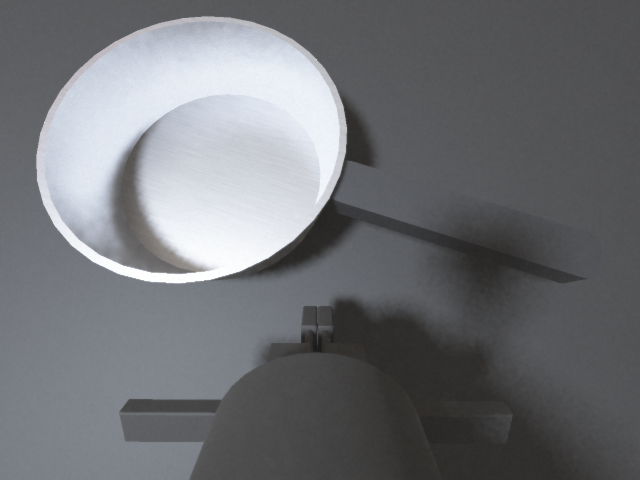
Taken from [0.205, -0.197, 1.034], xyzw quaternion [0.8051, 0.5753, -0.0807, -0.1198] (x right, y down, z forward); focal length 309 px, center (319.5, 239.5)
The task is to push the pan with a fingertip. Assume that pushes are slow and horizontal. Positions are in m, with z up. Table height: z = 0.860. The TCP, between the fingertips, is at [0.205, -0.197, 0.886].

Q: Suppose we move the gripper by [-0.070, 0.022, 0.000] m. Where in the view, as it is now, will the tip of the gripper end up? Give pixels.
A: [313, 186]

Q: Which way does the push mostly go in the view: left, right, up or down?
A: up

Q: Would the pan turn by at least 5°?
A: Yes.

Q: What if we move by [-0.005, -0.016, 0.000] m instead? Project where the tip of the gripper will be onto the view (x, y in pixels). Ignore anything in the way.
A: [282, 332]
